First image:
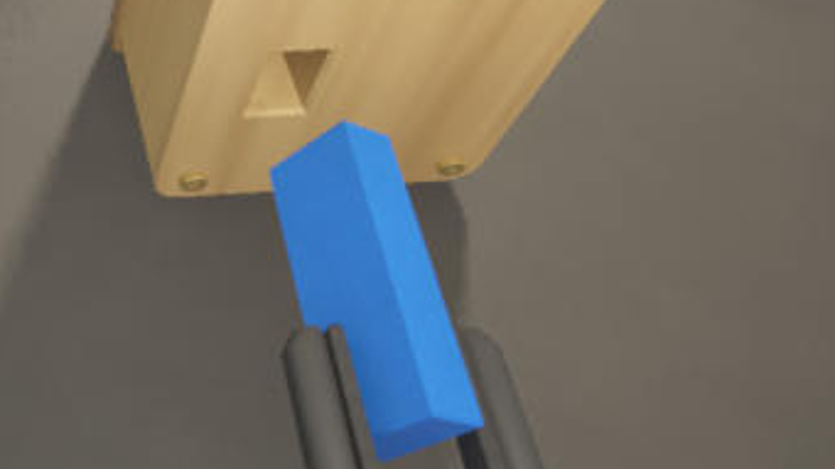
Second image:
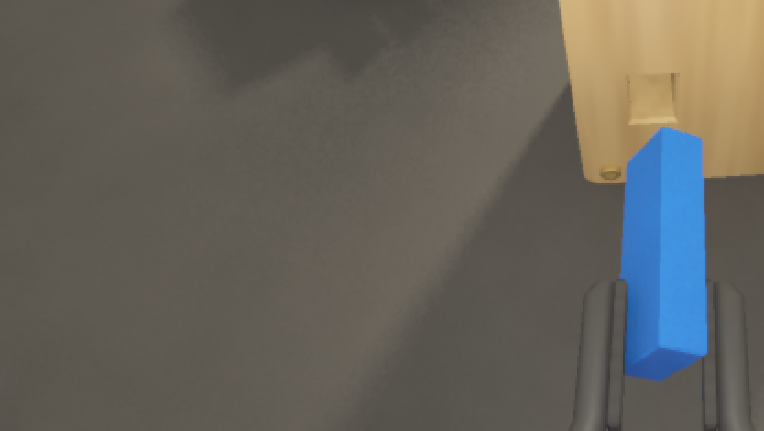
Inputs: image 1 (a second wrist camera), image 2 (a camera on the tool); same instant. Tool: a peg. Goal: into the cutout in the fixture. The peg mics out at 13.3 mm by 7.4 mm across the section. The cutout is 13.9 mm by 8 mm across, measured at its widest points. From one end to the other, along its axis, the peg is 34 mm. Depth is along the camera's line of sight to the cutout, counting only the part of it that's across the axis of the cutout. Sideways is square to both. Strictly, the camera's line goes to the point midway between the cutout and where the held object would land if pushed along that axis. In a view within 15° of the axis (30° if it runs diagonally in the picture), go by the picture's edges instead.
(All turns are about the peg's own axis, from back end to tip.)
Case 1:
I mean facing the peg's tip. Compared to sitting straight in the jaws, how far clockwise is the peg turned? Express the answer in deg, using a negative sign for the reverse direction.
-28
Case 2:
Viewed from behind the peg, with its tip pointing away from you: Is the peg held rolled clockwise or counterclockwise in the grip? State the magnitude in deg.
Clockwise, 28°
